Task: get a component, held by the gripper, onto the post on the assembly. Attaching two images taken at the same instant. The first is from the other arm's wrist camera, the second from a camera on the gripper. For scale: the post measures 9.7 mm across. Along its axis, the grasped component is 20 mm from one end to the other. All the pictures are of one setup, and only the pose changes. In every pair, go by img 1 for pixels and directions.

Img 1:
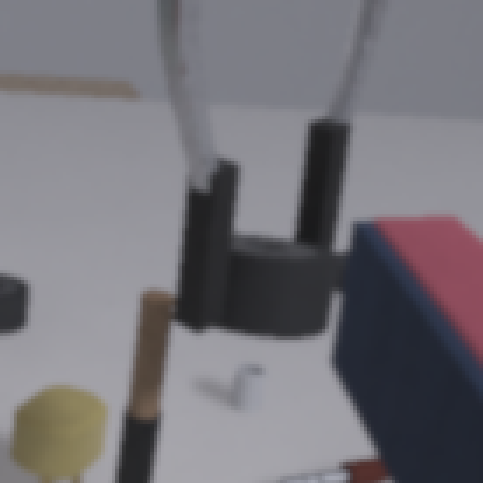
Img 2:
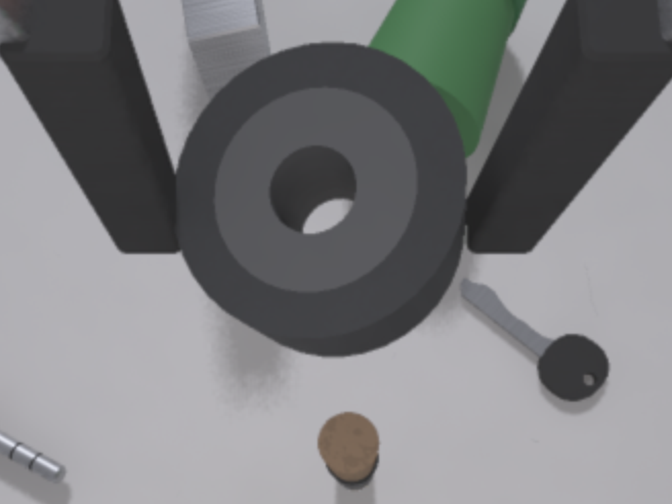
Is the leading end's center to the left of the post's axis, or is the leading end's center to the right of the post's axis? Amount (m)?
right, 0.0274 m
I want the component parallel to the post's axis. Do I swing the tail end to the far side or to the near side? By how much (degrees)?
near side, 9°
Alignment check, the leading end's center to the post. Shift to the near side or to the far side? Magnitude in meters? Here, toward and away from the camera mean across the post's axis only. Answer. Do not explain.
far side, 0.0181 m
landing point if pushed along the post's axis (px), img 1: (253, 330)

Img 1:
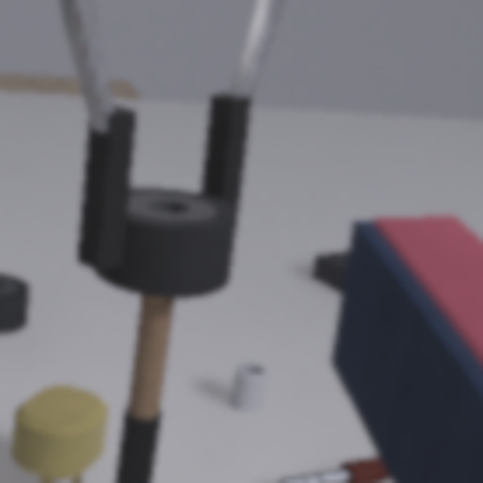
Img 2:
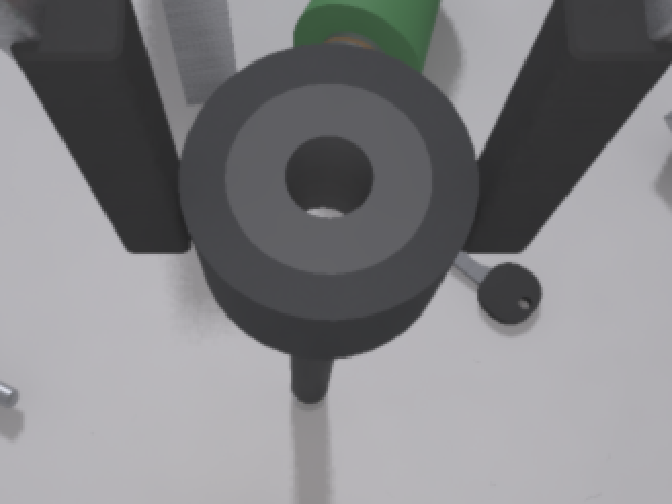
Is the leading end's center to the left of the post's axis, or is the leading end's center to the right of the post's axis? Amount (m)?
0.0000 m
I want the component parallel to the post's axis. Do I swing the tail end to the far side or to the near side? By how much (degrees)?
0°
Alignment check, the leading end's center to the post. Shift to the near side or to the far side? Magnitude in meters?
0.0000 m
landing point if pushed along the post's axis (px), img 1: (158, 295)

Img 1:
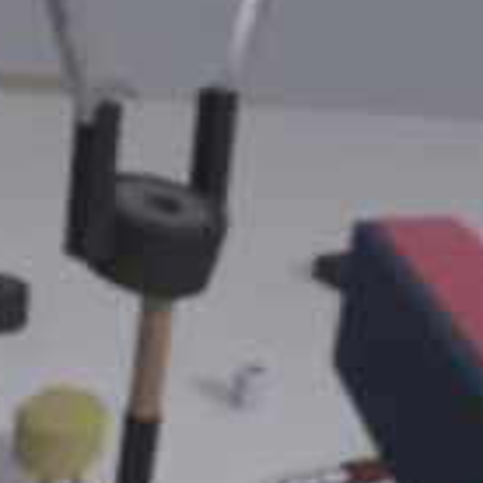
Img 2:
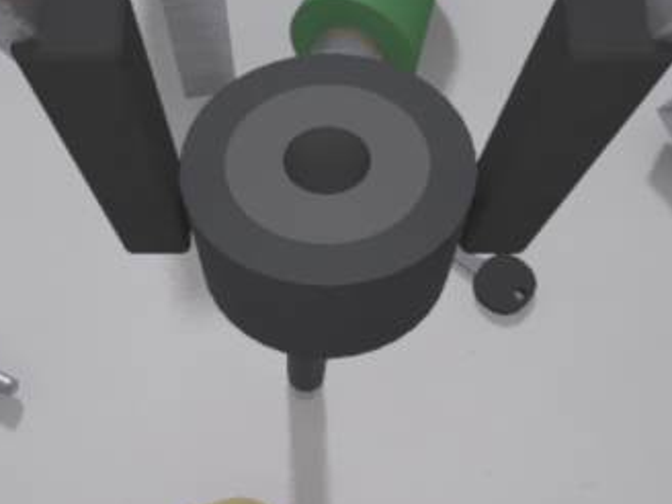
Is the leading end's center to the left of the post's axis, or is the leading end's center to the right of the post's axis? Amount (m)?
left, 0.0052 m
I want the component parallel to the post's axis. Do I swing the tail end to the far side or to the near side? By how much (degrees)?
far side, 7°
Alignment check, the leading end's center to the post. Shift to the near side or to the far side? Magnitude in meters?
near side, 0.0026 m
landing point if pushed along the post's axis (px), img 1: (140, 290)

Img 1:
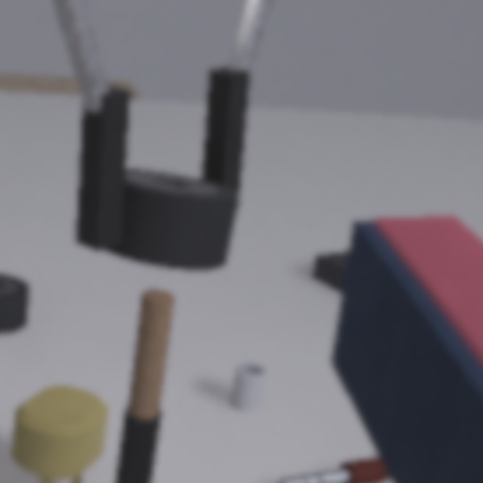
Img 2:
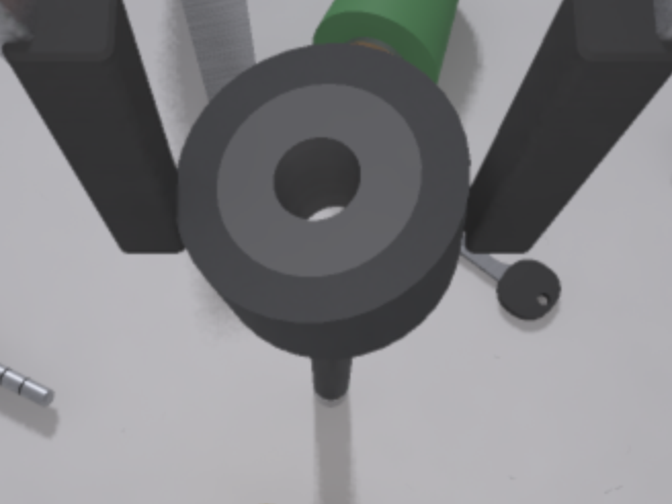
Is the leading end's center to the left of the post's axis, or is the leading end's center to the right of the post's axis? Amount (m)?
left, 0.0014 m
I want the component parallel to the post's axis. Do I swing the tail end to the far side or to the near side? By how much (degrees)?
near side, 6°
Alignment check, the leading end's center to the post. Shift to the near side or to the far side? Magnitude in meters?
near side, 0.0012 m
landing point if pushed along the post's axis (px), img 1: (153, 293)
